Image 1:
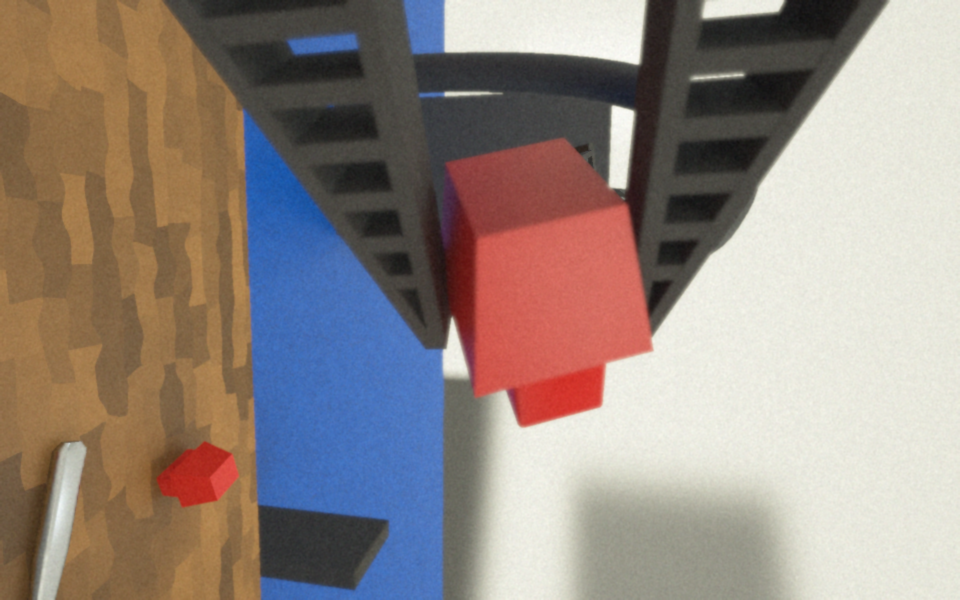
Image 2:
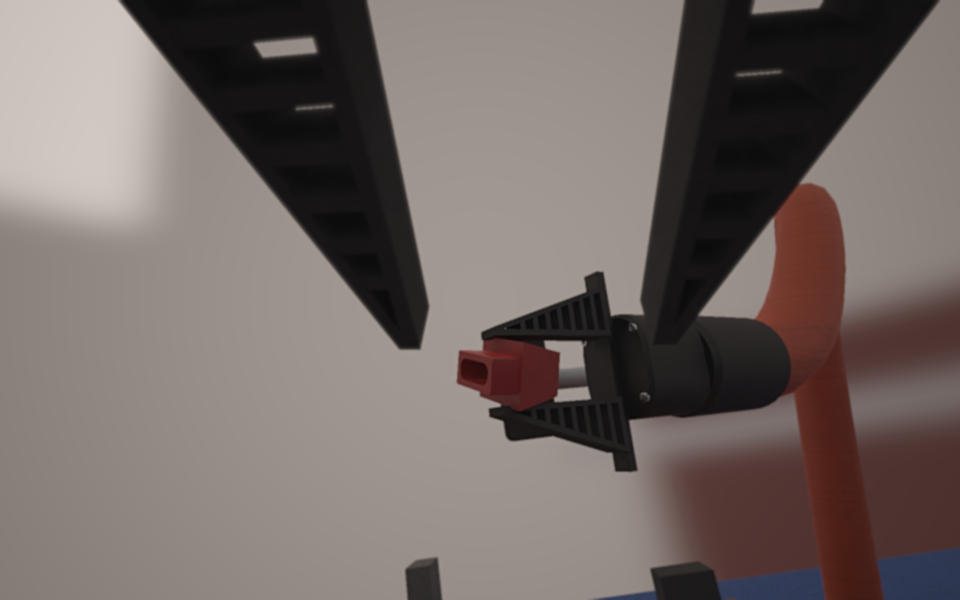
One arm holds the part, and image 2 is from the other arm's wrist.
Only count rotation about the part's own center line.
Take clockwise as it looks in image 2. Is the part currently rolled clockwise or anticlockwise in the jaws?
Clockwise
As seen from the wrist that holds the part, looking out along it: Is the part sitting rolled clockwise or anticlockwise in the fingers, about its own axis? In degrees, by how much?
17° anticlockwise
